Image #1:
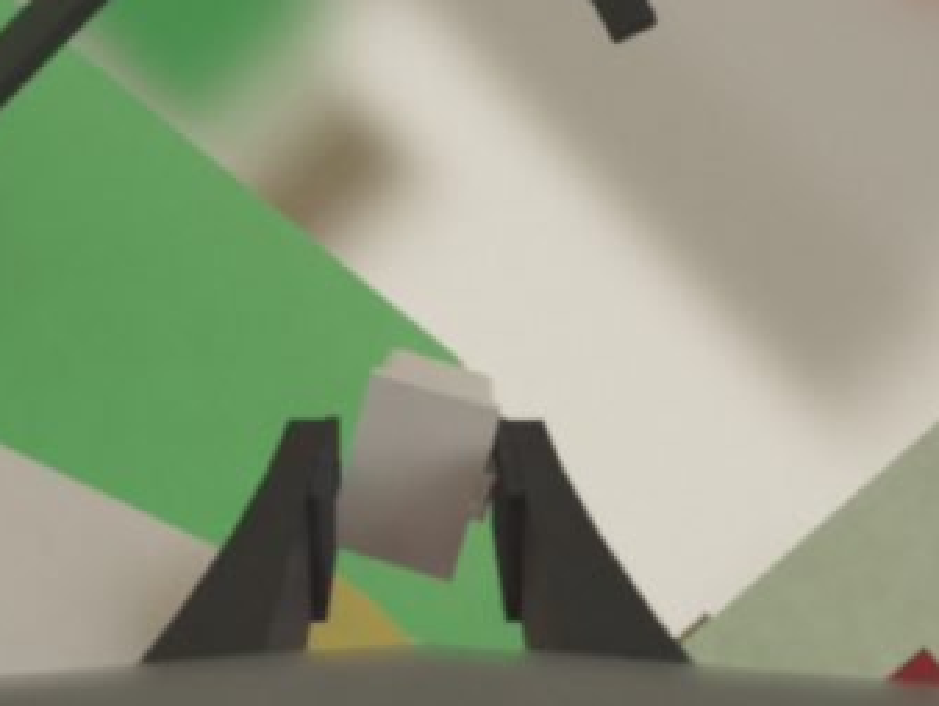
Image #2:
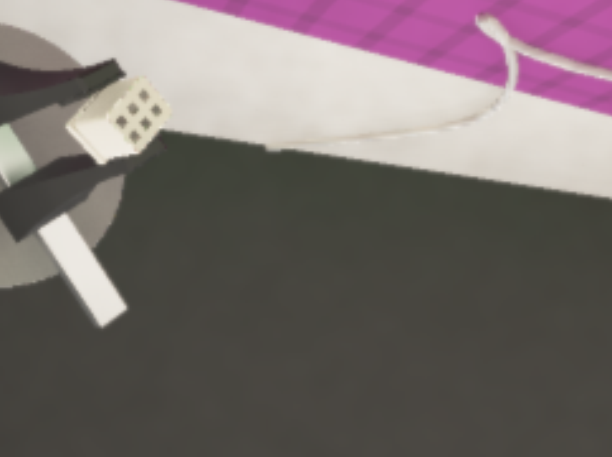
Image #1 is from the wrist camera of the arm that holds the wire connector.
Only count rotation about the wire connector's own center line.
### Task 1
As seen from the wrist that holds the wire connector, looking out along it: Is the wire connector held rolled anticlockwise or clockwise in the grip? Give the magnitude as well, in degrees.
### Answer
clockwise, 15°
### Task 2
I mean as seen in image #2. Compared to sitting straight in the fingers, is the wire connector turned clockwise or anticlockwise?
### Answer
anticlockwise
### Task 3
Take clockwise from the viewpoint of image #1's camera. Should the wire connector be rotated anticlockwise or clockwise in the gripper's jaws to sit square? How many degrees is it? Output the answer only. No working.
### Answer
anticlockwise, 15°
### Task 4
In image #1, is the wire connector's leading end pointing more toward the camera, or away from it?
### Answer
away
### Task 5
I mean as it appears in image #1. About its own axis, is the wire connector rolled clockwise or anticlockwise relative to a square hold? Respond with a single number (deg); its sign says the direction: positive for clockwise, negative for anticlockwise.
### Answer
15
